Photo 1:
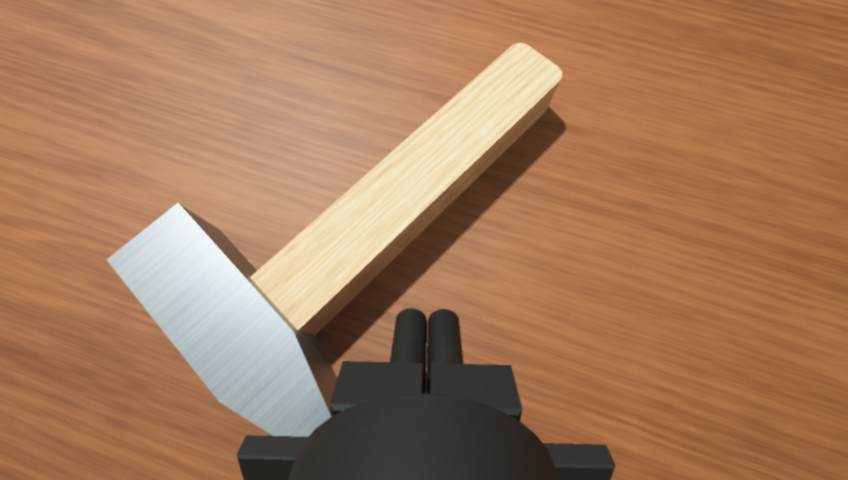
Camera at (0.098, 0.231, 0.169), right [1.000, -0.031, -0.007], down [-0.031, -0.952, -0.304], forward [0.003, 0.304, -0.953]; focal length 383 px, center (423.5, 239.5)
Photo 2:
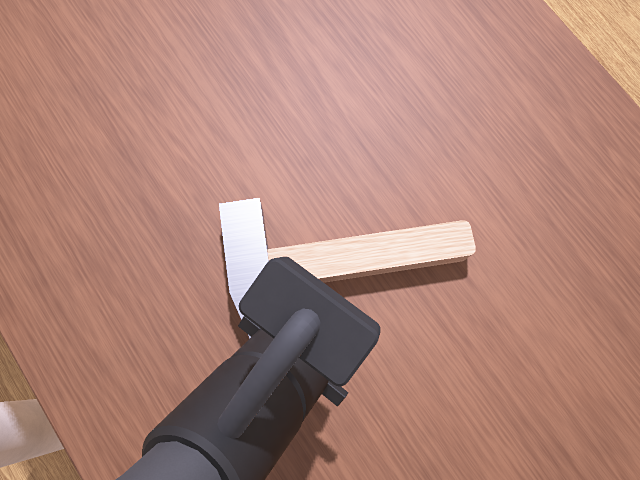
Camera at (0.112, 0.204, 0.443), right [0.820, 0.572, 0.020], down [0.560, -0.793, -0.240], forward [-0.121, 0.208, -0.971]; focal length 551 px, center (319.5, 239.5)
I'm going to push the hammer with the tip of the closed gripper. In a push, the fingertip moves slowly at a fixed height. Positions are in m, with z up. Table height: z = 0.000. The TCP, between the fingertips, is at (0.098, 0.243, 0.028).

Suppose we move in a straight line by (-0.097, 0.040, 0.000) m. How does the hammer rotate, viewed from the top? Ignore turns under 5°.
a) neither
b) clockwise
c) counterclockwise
c

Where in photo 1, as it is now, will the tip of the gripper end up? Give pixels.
(177, 230)

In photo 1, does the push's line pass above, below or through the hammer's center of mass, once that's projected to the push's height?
Above it
